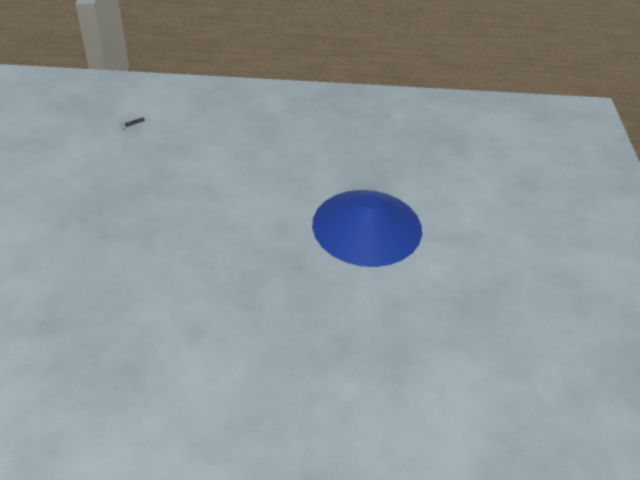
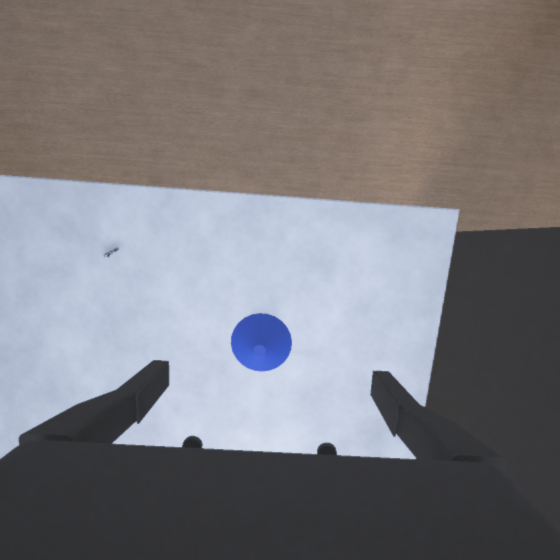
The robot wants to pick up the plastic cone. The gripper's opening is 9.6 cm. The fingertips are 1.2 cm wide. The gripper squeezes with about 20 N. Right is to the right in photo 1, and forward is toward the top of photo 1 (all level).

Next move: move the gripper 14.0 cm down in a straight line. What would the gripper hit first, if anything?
Nothing
